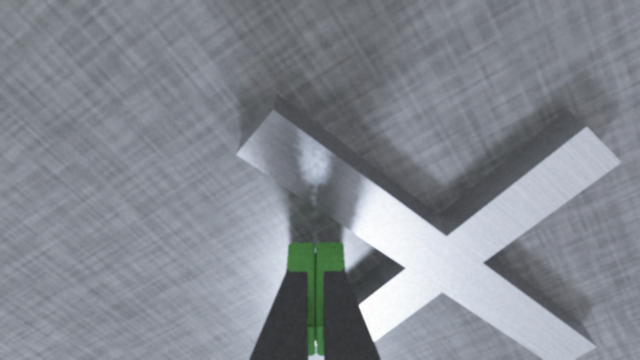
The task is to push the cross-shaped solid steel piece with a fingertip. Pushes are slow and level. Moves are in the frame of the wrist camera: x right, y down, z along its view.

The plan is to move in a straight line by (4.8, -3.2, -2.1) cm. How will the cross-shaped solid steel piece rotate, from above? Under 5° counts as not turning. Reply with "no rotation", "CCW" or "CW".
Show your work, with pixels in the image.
The push goes from (316, 257) to (493, 149).
In the image, it goes mostly right.
The center of mass is at (440, 253).
The push's line passes above the center of mass.
Pushing right, above the center of mass, turns it clockwise.
Answer: CW

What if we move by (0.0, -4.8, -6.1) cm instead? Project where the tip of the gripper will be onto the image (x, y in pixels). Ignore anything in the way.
(313, 48)

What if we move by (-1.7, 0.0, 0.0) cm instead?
(262, 257)

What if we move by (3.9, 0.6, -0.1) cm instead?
(440, 276)
